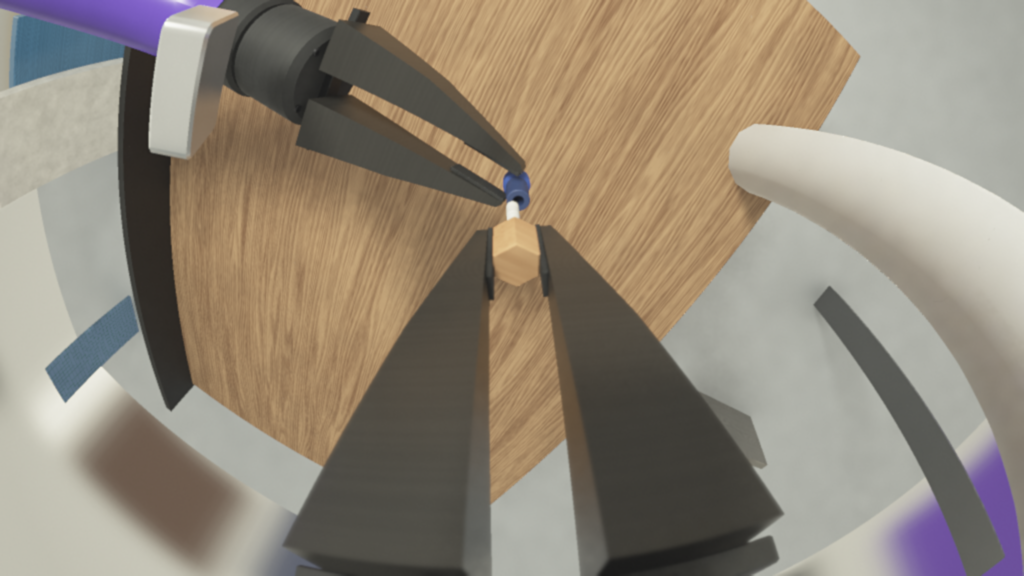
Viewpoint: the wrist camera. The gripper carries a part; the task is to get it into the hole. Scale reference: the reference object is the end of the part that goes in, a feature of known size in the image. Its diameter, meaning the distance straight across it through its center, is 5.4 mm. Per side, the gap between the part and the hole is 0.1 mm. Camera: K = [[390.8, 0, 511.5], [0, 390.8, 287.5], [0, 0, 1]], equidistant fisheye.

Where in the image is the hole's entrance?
[518, 200]

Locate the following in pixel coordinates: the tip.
[512, 206]

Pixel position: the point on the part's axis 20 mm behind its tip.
[513, 228]

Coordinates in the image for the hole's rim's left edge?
[512, 201]

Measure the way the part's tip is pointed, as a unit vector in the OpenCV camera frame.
[-0.03, -0.61, 0.79]

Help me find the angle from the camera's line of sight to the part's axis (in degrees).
25

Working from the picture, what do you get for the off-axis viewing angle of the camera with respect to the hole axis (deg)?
25

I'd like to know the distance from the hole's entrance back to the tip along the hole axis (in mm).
10.3

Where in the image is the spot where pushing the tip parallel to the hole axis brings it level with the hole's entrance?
[511, 197]

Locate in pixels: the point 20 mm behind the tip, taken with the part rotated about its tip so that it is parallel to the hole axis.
[513, 228]

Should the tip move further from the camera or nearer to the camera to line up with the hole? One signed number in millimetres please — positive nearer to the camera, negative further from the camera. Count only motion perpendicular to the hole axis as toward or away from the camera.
-2.1

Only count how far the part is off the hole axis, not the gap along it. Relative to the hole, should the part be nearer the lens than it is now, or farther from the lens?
Farther

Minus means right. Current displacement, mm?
2.9 mm

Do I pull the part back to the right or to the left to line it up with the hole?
right
